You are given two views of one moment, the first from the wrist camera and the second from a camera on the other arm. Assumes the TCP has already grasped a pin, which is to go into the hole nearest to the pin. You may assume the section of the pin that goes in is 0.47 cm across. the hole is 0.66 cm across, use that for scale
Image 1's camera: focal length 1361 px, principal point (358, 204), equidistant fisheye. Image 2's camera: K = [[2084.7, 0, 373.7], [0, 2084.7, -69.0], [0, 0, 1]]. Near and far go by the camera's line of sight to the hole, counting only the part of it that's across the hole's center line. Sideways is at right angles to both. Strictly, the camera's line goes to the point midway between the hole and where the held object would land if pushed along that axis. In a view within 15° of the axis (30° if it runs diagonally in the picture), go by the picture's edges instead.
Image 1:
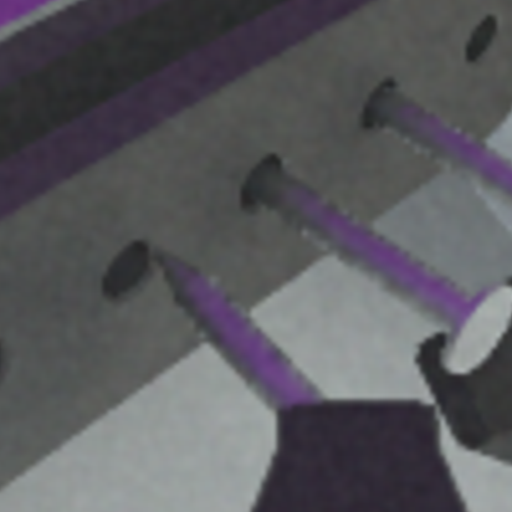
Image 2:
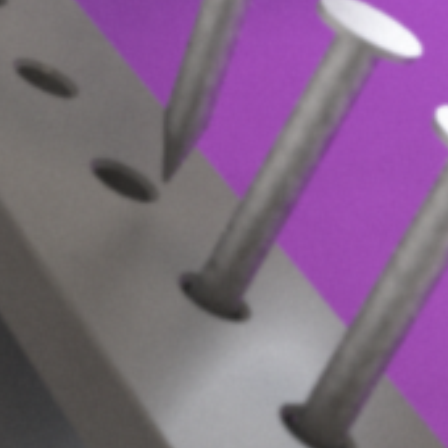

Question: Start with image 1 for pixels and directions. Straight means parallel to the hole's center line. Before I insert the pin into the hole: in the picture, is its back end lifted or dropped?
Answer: Dropped
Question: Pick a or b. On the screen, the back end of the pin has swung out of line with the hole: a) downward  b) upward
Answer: a
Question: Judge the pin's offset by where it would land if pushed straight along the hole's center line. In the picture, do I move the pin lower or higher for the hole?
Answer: Move it lower in the picture.
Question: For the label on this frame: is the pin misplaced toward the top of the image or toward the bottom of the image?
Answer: Top
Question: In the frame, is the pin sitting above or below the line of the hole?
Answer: Above
